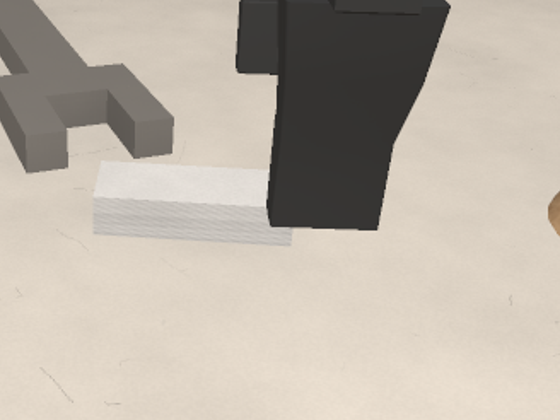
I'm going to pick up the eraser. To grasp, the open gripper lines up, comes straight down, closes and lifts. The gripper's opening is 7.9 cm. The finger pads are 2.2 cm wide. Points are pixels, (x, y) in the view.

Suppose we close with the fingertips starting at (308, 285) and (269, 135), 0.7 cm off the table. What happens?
It's held firmly, and lifts cleanly.
